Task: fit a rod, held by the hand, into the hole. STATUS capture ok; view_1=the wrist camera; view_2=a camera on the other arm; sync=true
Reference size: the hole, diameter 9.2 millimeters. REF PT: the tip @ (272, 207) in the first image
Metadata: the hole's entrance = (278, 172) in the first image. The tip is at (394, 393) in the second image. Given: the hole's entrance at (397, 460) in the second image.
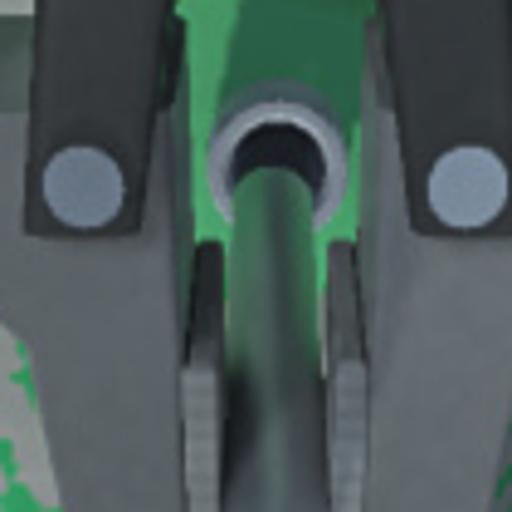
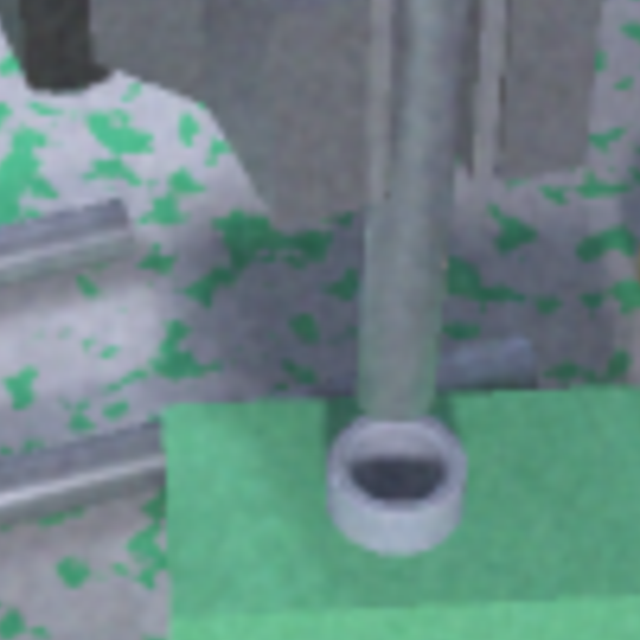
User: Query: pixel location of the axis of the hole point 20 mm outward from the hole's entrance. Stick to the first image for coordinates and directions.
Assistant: (279, 254)

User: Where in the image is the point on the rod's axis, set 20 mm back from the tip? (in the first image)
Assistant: (273, 306)

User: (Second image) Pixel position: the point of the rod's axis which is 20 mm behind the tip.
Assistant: (406, 248)

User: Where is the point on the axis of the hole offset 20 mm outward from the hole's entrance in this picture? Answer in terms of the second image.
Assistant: (406, 318)

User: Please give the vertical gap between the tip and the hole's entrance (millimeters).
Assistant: 9.6

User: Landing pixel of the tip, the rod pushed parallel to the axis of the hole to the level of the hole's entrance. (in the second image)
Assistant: (391, 459)

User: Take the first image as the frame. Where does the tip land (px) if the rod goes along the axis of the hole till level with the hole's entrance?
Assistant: (271, 169)

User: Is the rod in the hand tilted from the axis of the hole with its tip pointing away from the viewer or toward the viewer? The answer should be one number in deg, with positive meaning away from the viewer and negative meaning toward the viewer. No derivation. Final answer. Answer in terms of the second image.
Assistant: 2

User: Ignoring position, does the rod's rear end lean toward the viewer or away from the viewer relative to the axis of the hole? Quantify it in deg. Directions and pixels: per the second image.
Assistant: 2 degrees toward

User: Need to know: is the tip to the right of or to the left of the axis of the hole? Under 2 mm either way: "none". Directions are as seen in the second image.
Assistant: none

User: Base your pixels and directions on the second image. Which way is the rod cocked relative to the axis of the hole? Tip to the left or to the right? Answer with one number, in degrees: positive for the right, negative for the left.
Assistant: -1

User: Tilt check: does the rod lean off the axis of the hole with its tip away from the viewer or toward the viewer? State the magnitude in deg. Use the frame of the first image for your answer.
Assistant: 2 degrees toward

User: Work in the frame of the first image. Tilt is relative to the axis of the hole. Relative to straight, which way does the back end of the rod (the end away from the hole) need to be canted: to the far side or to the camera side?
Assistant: Camera side
